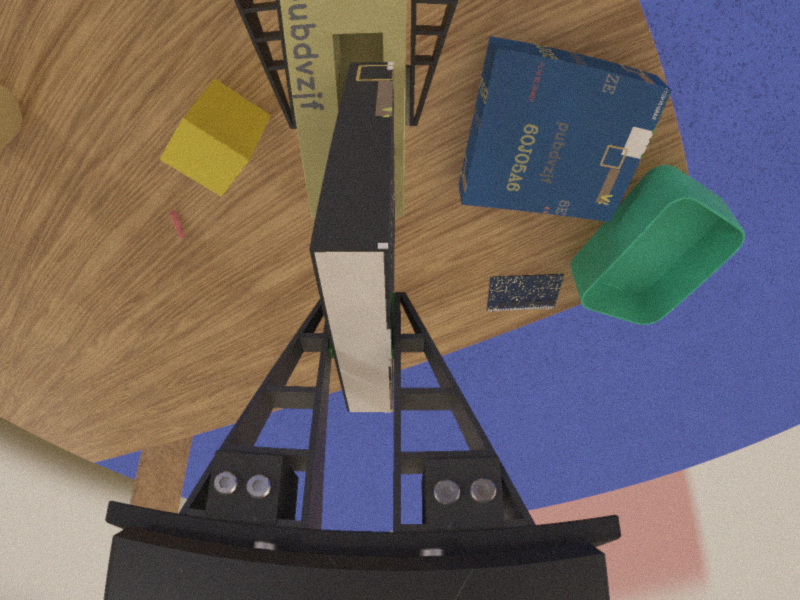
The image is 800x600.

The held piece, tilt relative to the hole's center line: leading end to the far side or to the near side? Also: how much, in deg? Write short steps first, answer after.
Leading end at (375, 149)
50 mm back along its center line: (369, 228)
If it were straight, that would be at (369, 226)
The difference has a component of 1.9 px to the far side
At about 2.13 px/mm, that's 1.9 / 2.13 = 0.9 mm
Its tail end leans asin(0.9 / 50) = 1° that way, so its leading end points to the near side
Final answer: 1 degree to the near side

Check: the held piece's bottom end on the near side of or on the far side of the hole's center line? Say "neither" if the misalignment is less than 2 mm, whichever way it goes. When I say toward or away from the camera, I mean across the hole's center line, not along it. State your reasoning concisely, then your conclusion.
Leading end at (375, 149), hole at (362, 128)
Gap along the axis ≈ 1.6 mm
Pushed straight in, it lands at (375, 147)
Its miss has a component of 18.4 px to the far side
Scale that way ≈ 1.98 px/mm
Offset = 18.4 / 1.98 = 9.3 mm
Final answer: far side

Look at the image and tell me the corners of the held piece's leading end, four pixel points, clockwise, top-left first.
(350, 62), (393, 61), (395, 220), (361, 220)

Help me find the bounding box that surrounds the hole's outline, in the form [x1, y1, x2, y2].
[332, 32, 386, 205]

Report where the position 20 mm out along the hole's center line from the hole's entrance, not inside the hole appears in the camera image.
(358, 153)

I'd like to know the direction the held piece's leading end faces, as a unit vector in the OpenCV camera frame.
[0.00, -0.79, 0.61]
